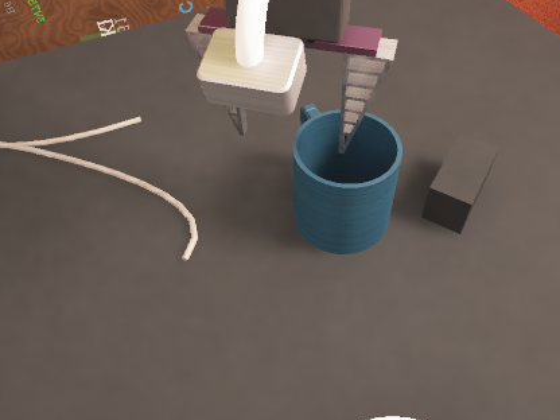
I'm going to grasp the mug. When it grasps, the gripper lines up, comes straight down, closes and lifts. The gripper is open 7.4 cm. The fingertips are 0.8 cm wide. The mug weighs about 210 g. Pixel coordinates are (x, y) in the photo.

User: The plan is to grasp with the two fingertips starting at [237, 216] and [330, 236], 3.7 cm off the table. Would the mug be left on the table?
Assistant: Yes.
